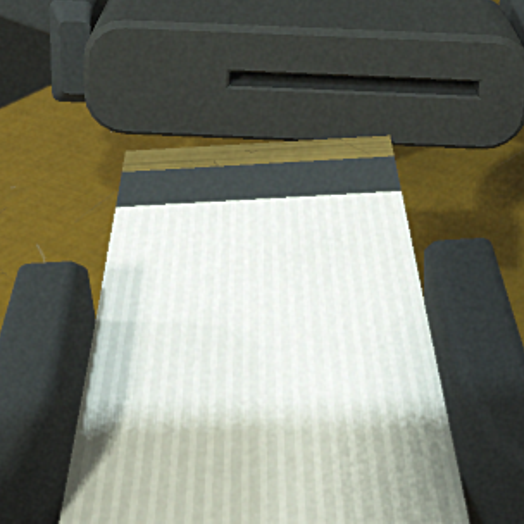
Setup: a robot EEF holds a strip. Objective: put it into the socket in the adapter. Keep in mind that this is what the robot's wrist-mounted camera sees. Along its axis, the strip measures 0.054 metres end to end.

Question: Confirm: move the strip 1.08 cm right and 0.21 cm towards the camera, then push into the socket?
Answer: No. Swing the strip's back end 7 deg towards the camera, pivoting on its tip. Roll it 6 deg clockwise, as seen from its back end. Then make that move, and push it straight in.
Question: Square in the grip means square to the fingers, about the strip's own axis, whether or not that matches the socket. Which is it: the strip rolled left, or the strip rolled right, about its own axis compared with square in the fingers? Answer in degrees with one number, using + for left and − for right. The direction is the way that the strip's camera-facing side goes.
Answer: 0
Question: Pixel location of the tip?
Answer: (257,147)
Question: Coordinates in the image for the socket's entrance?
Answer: (354,84)
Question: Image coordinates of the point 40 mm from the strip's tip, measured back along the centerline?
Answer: (260,432)
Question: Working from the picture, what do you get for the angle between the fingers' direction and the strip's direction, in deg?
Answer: 0 deg
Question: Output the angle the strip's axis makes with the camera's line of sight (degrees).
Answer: 32 deg
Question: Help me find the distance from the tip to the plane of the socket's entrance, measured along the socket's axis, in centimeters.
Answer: 1.20 cm
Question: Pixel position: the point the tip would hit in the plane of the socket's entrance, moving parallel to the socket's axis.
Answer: (260,104)
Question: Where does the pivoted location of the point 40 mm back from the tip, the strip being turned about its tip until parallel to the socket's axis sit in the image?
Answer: (242,379)
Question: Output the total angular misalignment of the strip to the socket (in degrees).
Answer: 7 deg
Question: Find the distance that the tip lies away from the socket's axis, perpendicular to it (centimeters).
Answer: 1.10 cm
